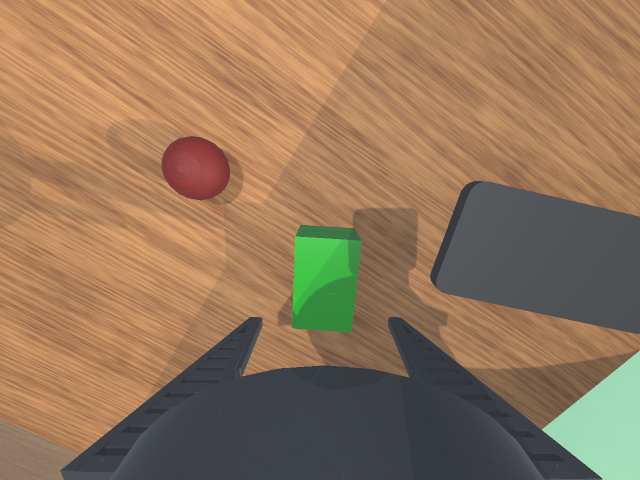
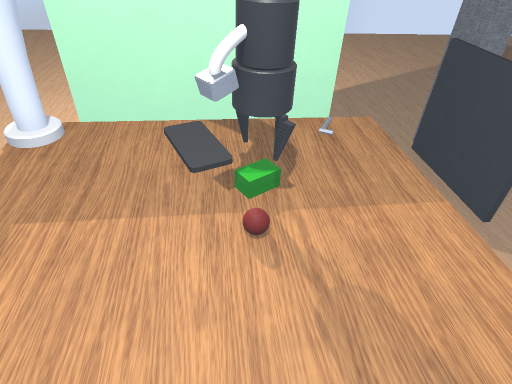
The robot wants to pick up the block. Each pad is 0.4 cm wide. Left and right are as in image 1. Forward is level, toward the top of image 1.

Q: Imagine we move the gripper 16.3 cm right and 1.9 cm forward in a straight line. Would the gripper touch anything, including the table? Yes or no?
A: No
